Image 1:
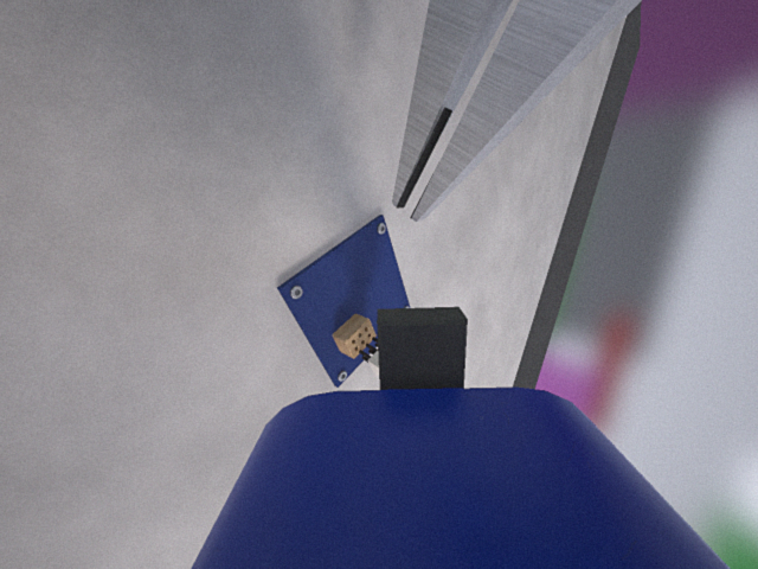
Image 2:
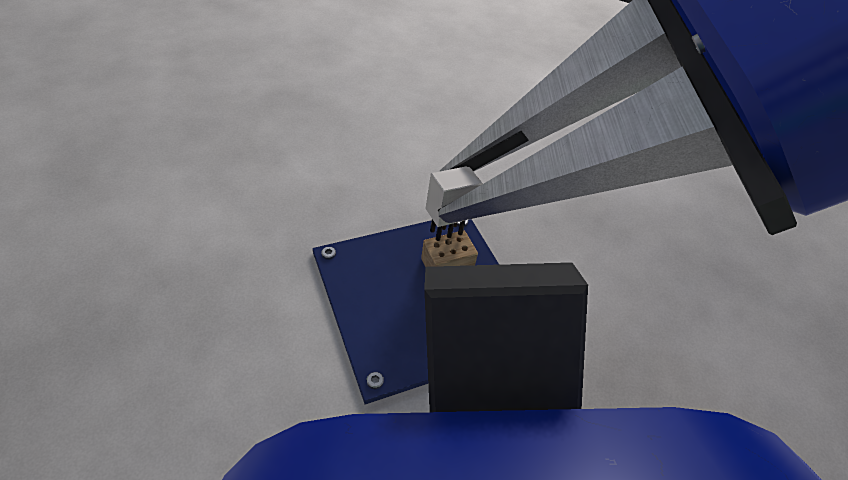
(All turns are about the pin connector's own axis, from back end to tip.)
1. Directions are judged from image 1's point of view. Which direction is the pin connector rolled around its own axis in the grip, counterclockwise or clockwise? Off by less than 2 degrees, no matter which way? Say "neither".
Counterclockwise
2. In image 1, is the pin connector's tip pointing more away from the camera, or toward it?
Away
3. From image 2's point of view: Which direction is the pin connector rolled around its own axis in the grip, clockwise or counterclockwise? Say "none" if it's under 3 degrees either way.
Counterclockwise
